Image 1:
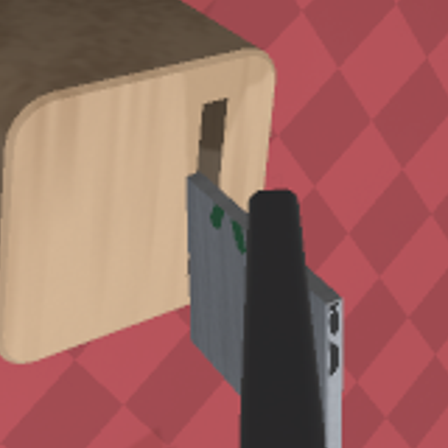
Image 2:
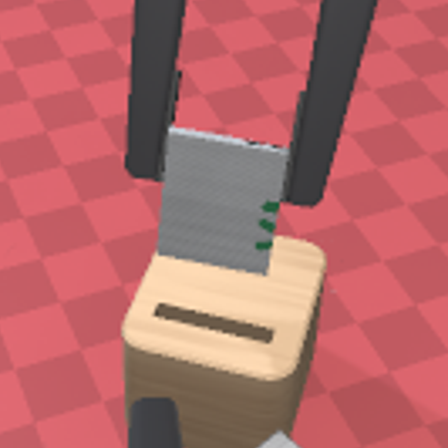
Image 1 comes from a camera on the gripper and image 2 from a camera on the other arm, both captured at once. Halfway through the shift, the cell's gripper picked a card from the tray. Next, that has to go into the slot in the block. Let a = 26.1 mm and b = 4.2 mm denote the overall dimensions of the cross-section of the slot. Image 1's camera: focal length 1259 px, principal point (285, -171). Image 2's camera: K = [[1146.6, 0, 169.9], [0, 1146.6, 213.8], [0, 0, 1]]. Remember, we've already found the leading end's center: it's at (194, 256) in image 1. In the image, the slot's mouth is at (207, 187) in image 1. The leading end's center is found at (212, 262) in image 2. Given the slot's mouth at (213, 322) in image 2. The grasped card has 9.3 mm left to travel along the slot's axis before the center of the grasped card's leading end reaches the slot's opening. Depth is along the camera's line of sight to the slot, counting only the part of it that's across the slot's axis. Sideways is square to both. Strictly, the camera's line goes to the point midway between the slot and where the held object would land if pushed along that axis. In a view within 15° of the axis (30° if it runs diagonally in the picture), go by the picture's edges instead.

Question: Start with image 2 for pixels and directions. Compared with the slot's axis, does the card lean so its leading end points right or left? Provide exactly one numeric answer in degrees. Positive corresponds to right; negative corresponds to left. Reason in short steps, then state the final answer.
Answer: Leading end at (212, 262)
30 mm back along its center line: (227, 147)
If it were straight, that would be at (216, 155)
The difference has a component of 11.0 px right
At about 5.09 px/mm, that's 11.0 / 5.09 = 2.2 mm
Its back end leans asin(2.2 / 30) = 4° that way, so its leading end points left
Answer: -4
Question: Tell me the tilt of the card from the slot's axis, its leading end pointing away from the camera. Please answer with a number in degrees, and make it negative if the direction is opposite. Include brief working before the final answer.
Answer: If it were straight, the card would be seen about 44° from end-on
It's seen about 50° from end-on
Its back end leans 50 - 44 = 6° farther from the camera, so its leading end points closer to the camera
Answer: -6
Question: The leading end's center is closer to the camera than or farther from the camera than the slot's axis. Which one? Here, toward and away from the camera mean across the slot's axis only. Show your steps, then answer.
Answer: Image 2: leading end at (212, 262), slot at (213, 322)
Image 1: leading end at (194, 256), slot at (207, 187)
Let g be the gap along the axis, d the offset away from image 2's camera, and s the offset to the right in image 2
s ≈ -0.9 mm
In image 2 it looks 12.7 mm out along the axis: 0.66 g + 0.75 d = 12.7
In image 1 it looks 4.0 mm out along the axis: 0.73 g - 0.38 d - 0.57 s = 4.0
Solving: g = 9.3 mm, d = 8.7 mm
Answer: Farther
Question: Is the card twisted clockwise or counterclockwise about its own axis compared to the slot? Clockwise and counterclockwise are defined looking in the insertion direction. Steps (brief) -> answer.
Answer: Across its leading end, its midline runs from (157, 252) to (267, 273)
Matched to the slot, that would run from (158, 248) to (266, 277)
So it's rolled about 6° counterclockwise
Answer: Counterclockwise
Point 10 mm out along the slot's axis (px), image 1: (250, 221)
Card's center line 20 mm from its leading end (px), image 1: (276, 339)
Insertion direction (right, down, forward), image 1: [-0.62, -0.24, 0.74]
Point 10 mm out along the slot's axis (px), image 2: (215, 290)
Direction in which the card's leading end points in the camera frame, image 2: [-0.08, 0.79, 0.61]
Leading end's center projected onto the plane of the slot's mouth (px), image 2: (210, 292)
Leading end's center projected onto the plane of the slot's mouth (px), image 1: (155, 222)
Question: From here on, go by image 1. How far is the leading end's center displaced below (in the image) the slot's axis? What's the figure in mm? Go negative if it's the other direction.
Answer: 7.9
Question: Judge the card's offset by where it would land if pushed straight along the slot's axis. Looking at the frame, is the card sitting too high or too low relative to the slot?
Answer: Too low
